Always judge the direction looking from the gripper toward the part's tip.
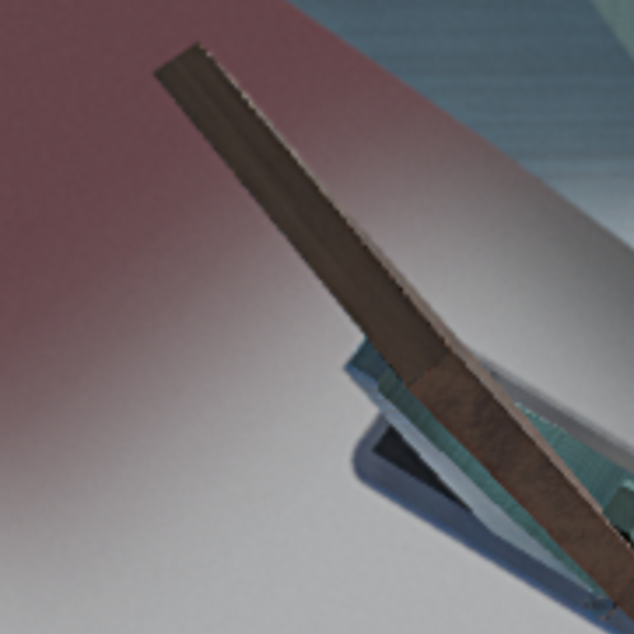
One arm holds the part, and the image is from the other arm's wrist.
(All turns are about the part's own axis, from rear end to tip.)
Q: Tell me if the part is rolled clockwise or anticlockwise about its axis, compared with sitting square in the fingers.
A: Anticlockwise
